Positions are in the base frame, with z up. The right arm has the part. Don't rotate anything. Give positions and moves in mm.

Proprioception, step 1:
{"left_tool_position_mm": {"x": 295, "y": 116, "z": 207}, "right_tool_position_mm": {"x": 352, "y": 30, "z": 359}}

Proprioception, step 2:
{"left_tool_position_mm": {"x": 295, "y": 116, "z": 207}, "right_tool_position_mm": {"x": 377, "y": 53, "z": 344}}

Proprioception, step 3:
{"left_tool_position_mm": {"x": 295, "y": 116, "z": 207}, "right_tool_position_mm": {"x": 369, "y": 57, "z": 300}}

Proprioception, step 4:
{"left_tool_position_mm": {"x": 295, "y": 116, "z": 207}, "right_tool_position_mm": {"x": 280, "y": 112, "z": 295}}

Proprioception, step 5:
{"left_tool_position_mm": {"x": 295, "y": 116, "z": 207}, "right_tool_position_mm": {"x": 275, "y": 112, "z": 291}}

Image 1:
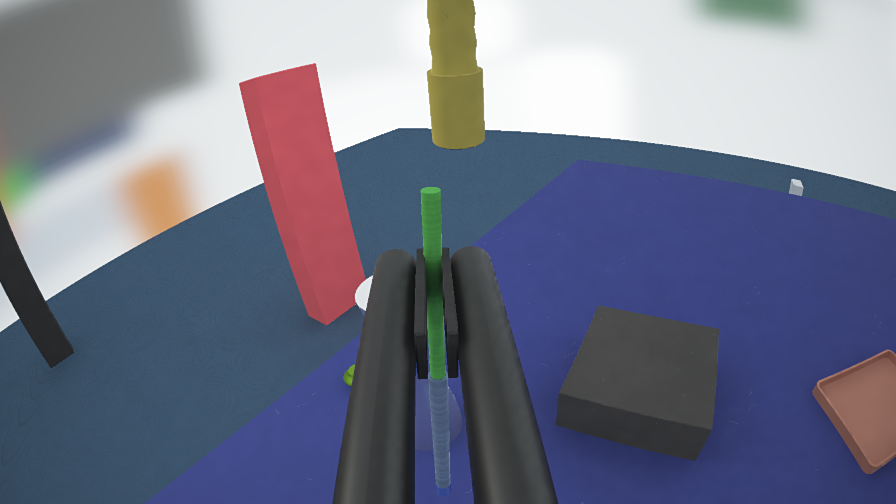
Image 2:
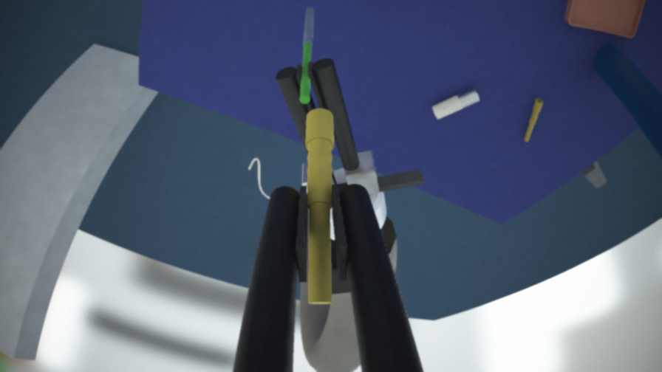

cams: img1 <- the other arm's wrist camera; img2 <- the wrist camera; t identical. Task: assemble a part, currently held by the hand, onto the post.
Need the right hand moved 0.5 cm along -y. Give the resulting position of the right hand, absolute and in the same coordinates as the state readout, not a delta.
{"x": 275, "y": 107, "z": 291}
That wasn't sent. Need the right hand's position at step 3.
{"x": 369, "y": 57, "z": 300}
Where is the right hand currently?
{"x": 275, "y": 112, "z": 291}
